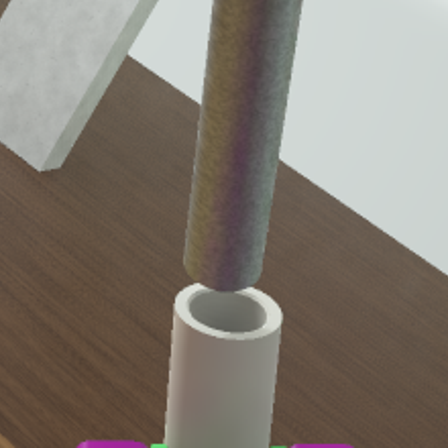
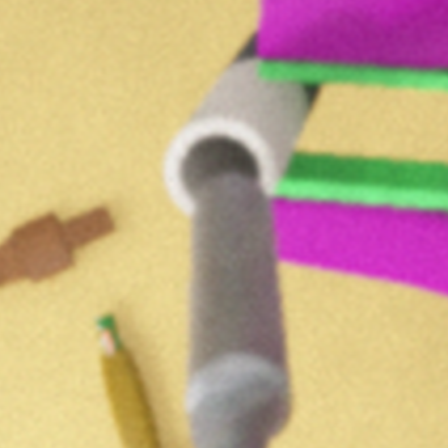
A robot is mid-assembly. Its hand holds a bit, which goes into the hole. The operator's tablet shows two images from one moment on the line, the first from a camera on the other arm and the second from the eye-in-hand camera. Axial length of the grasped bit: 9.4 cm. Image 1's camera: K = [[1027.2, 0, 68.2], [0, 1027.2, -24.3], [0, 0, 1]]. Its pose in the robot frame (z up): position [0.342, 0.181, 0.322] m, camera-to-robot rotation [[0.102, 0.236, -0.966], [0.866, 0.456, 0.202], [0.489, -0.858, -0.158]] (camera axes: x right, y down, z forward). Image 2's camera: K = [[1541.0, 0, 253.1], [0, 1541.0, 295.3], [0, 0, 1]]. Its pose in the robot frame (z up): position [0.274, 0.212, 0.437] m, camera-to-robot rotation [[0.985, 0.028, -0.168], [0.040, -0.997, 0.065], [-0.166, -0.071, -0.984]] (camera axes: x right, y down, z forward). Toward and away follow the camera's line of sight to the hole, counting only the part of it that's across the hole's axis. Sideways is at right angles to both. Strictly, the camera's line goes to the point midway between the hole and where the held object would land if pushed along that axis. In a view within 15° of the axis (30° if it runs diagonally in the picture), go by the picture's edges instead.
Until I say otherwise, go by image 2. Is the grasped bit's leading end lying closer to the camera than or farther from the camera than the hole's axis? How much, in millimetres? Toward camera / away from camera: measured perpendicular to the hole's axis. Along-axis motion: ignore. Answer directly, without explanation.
0 mm
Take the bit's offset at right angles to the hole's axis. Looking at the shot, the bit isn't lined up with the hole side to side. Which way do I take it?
Left
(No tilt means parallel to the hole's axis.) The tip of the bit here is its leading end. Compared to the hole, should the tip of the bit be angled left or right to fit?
Right.
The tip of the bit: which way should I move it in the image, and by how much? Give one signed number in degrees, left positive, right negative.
-10°
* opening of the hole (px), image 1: x=228, y=308
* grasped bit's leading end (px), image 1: x=221, y=270
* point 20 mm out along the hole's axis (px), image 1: x=243, y=138
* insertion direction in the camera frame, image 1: [-0.04, 0.97, 0.23]
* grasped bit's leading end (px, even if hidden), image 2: x=232, y=209
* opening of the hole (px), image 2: x=220, y=173
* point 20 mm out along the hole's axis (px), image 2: x=179, y=242
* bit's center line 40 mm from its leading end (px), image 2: x=239, y=393
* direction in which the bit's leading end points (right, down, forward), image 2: [-0.03, -0.40, 0.91]
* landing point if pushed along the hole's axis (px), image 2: x=242, y=190
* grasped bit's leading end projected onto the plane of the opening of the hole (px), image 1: x=216, y=320
